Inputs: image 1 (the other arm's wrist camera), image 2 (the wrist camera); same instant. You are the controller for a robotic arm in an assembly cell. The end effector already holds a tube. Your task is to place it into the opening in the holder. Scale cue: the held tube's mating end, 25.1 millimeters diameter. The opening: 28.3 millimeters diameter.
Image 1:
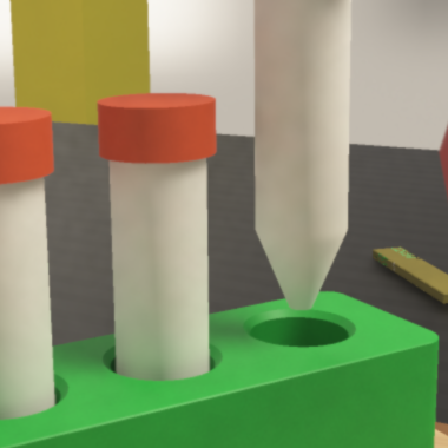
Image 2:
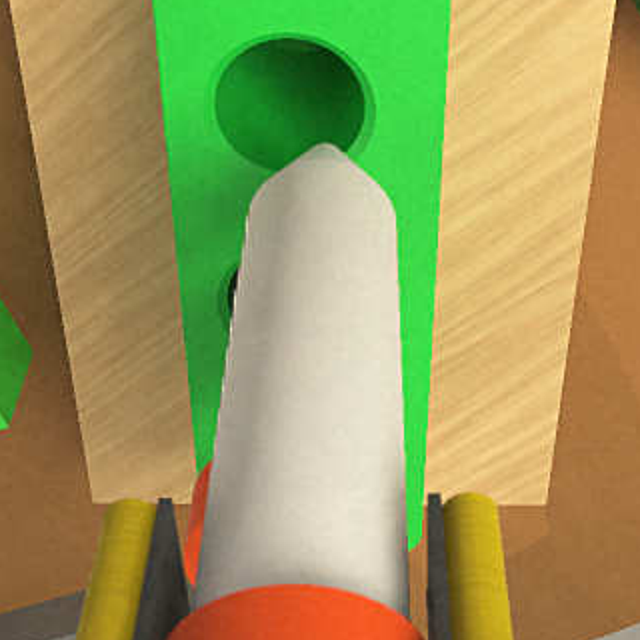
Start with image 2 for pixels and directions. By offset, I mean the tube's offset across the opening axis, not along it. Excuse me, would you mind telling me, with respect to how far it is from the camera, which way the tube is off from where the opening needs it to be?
Too far from the camera
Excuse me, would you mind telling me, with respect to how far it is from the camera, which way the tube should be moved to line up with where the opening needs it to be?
Nearer the camera
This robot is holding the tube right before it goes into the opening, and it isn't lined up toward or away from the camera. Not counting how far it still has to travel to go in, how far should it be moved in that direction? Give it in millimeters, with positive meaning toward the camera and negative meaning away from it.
+4.0 mm
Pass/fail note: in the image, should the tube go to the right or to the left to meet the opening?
To the left
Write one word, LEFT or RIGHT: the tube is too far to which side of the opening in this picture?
RIGHT
